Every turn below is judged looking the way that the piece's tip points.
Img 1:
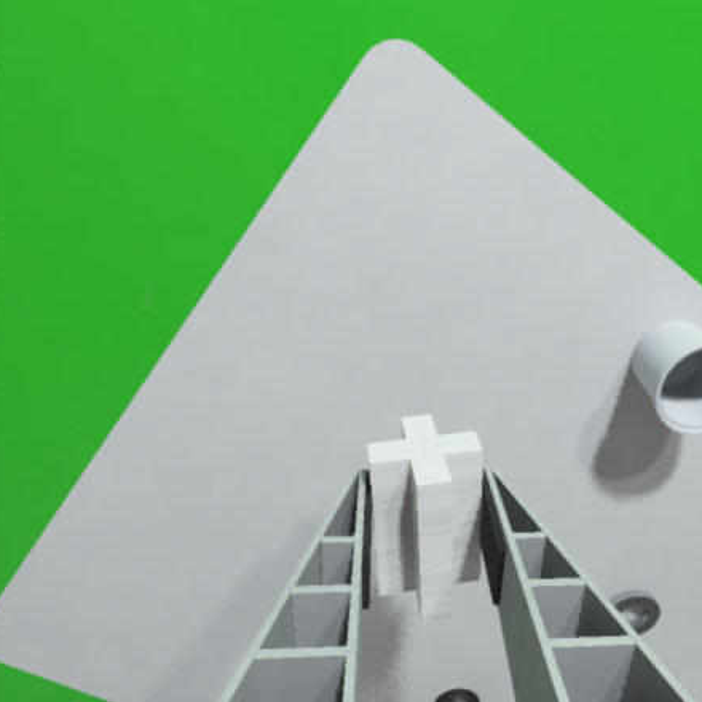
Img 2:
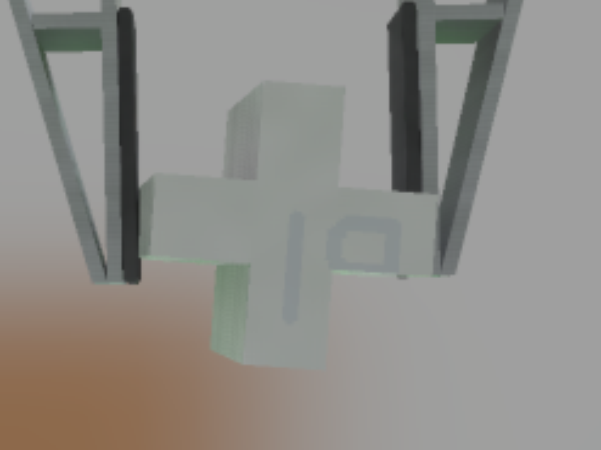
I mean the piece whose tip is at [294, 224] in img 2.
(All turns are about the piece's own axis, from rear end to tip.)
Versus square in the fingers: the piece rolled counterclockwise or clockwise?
counterclockwise
